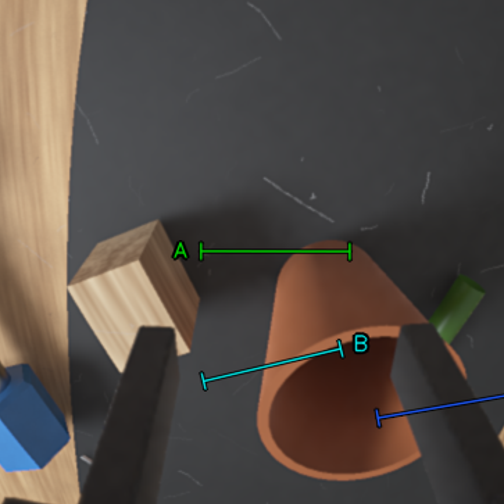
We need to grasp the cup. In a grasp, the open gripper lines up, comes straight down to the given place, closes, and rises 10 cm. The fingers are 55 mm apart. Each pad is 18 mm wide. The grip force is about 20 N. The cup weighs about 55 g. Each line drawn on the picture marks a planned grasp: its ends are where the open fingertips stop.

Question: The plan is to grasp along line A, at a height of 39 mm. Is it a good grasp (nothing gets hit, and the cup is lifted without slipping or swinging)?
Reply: No.
